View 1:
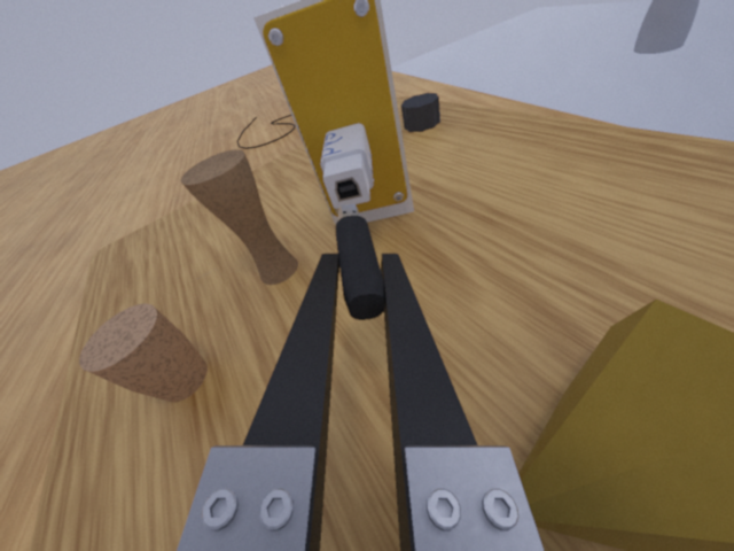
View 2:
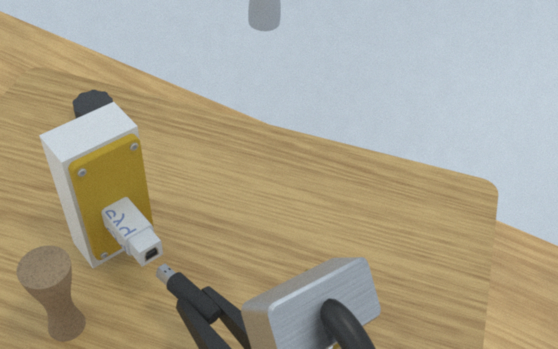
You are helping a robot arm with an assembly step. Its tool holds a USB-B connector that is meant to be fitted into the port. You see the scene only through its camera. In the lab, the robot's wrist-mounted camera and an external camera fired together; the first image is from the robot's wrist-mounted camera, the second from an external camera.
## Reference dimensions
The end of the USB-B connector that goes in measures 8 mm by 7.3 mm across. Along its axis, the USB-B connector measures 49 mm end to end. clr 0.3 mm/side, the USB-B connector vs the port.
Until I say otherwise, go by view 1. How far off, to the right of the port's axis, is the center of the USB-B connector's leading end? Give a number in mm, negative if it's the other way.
+0.7
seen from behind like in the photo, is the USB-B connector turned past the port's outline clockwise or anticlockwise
clockwise
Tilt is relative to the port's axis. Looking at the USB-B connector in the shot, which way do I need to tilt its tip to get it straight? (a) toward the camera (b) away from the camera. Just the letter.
a
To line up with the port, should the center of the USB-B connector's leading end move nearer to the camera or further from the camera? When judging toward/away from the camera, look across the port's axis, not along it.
nearer
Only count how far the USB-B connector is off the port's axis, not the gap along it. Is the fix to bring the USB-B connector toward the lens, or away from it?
Toward the lens, 3.9 mm.
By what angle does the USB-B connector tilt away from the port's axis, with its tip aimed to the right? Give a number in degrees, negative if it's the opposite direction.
-7
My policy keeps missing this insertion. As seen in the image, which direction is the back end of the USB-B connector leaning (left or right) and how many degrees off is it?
Right, 7 degrees
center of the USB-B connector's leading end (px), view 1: x=348, y=212
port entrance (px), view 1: x=347, y=189
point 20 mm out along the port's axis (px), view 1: x=346, y=217
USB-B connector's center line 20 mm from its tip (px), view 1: x=354, y=243
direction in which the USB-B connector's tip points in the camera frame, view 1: [-0.13, -0.67, 0.73]
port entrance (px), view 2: x=151, y=253
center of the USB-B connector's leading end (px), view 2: x=160, y=269
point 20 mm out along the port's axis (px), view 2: x=168, y=274
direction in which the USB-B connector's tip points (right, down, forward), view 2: [-0.74, -0.52, 0.43]
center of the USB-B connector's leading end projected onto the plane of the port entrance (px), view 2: x=151, y=257
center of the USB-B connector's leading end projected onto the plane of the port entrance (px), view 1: x=348, y=197
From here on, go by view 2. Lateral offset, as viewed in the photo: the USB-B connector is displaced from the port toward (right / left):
Left
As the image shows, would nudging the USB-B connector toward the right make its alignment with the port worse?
No
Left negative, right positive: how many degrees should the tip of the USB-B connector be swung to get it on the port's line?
7°
